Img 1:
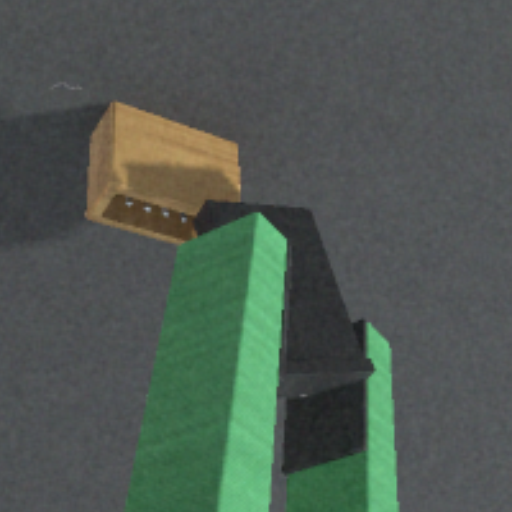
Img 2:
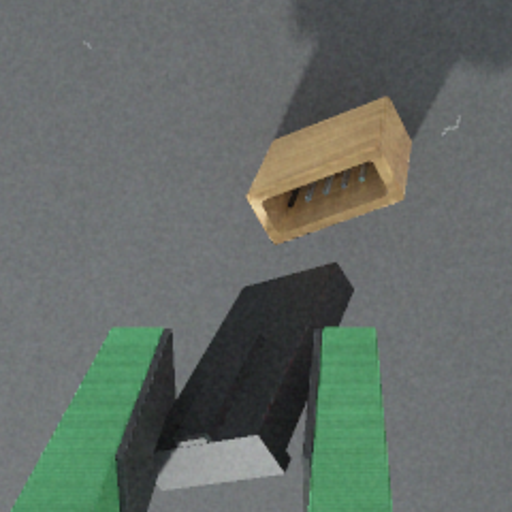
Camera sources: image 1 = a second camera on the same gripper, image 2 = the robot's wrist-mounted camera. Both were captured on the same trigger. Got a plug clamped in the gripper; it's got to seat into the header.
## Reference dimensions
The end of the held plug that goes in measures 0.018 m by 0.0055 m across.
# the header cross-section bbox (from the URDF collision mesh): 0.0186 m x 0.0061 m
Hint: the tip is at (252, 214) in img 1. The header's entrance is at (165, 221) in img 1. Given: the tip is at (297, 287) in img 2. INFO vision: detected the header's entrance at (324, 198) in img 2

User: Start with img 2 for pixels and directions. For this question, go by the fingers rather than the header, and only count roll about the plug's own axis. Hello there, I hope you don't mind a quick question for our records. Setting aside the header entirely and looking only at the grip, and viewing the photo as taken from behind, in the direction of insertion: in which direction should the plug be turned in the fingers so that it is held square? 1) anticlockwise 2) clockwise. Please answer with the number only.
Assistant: 2
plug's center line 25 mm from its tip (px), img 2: (222, 433)

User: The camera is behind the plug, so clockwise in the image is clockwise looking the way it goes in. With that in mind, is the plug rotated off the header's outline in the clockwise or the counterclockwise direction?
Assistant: It's rotated off in the counterclockwise direction.

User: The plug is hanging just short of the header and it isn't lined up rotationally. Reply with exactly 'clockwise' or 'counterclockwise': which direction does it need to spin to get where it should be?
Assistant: clockwise
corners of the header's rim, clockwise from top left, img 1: (116, 192), (229, 226), (211, 248), (99, 217)
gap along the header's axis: 3.2 mm

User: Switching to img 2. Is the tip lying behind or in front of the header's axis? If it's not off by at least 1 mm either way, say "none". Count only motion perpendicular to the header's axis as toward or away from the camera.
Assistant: behind
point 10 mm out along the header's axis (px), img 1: (166, 274)
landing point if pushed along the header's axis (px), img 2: (301, 274)
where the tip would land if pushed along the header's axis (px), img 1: (251, 198)

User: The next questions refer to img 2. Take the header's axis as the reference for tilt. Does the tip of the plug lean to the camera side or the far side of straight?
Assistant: It leans to the camera side, by 9°.
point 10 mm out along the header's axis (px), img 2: (311, 238)

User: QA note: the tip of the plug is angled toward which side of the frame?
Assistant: Right

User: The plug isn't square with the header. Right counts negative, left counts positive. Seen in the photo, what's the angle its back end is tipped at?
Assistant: 8°
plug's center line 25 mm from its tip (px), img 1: (298, 358)
